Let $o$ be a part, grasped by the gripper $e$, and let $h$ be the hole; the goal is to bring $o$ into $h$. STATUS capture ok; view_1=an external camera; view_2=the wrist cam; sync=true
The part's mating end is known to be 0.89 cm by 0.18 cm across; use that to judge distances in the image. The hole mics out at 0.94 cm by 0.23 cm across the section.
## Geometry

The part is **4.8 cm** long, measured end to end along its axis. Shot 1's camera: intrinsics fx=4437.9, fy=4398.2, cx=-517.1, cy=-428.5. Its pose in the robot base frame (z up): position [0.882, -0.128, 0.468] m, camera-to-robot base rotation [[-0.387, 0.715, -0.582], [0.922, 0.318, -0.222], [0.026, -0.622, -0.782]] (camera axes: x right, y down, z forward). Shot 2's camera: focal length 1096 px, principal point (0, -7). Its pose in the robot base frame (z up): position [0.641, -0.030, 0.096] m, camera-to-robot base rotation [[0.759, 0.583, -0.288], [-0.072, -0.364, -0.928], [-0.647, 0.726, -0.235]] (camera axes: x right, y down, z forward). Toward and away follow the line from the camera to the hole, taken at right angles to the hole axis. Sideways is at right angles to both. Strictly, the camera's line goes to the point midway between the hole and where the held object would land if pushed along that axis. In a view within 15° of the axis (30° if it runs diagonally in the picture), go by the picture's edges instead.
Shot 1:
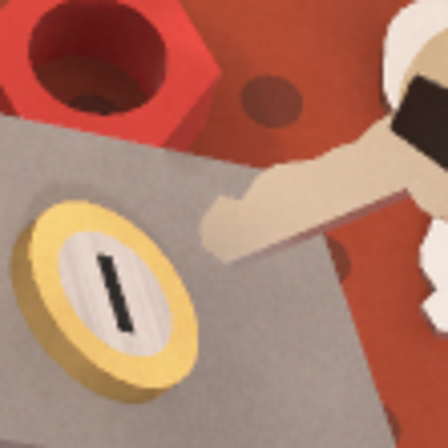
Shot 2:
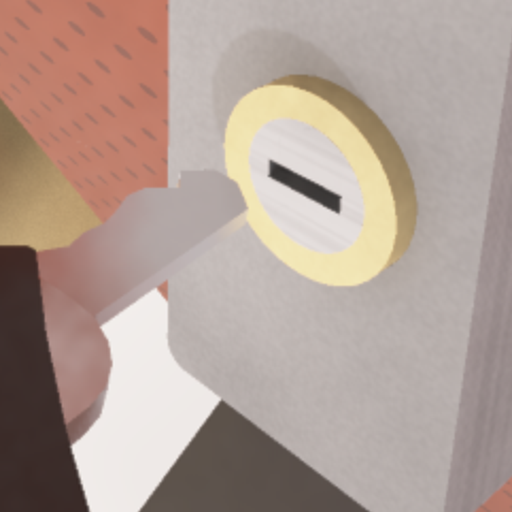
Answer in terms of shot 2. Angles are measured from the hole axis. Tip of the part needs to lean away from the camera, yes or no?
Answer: No
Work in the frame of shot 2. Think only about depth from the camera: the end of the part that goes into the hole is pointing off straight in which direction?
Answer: Away from the camera
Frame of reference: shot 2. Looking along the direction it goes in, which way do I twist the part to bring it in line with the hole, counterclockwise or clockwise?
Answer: Twist it 7° counterclockwise.
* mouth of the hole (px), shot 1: (115, 293)
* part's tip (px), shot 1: (206, 236)
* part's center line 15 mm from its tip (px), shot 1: (319, 188)
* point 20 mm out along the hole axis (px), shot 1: (240, 196)
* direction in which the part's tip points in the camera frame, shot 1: [-0.65, 0.42, 0.63]
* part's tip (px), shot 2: (224, 183)
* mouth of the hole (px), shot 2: (303, 185)
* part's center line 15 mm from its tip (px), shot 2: (132, 242)
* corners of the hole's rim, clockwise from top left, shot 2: (269, 158), (341, 195), (340, 215), (268, 176)
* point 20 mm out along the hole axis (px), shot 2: (165, 265)
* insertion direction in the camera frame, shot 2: [0.80, -0.28, 0.53]
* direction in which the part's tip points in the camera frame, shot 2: [0.68, -0.23, 0.69]
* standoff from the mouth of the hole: 11 mm
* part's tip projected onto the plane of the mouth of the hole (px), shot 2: (295, 145)
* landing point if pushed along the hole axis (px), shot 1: (141, 287)
